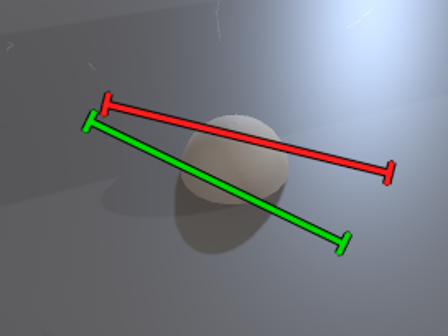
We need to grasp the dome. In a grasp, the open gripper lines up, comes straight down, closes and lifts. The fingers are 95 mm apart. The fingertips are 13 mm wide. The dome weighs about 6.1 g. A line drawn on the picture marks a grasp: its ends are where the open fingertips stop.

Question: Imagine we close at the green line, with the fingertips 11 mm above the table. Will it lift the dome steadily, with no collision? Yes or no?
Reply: No
